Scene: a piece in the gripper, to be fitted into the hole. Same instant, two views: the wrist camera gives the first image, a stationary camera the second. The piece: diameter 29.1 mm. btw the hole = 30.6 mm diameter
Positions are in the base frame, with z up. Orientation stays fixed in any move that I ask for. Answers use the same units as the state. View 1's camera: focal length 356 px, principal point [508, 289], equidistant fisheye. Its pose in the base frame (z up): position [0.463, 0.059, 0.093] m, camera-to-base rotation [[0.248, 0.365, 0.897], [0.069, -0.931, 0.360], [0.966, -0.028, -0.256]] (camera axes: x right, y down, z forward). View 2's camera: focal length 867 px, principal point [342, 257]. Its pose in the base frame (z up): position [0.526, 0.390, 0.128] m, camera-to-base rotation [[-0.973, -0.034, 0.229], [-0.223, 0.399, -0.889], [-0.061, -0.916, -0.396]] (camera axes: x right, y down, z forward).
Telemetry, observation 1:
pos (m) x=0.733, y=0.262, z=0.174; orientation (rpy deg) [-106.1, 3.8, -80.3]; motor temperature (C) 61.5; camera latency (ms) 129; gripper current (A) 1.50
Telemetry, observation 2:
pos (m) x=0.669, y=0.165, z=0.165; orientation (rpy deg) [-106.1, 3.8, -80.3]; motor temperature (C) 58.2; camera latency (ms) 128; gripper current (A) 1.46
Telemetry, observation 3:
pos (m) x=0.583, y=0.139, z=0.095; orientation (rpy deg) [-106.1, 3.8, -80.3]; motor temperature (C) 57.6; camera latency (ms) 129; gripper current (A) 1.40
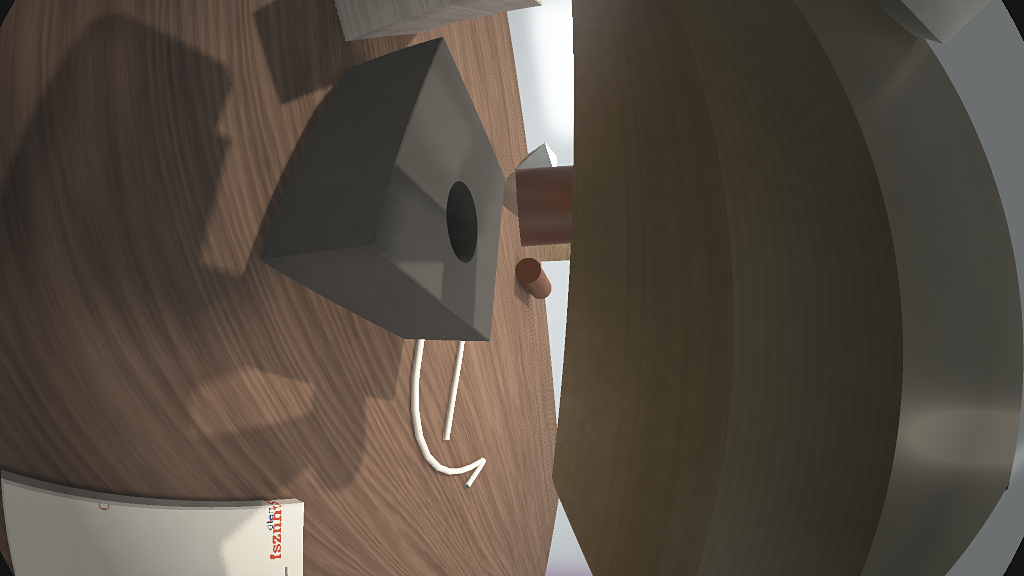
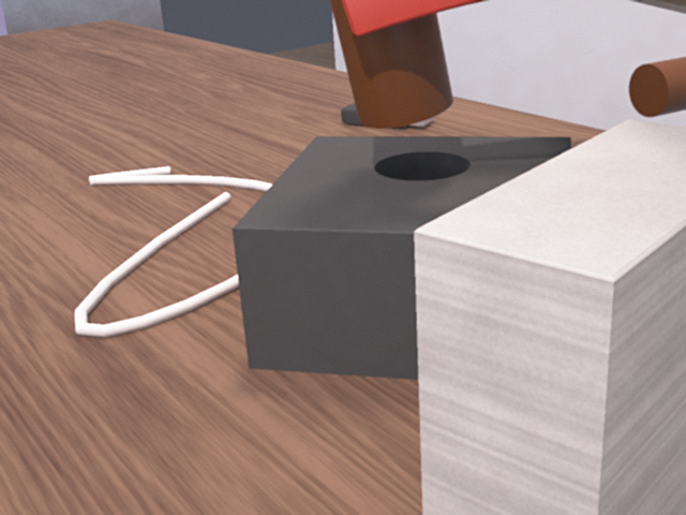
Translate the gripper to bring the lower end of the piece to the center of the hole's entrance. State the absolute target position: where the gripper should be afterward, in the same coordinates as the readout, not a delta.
x=0.579, y=0.132, z=0.075
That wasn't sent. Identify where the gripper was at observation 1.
x=0.733, y=0.262, z=0.174
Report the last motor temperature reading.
57.6 C
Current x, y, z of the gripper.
x=0.583, y=0.139, z=0.095
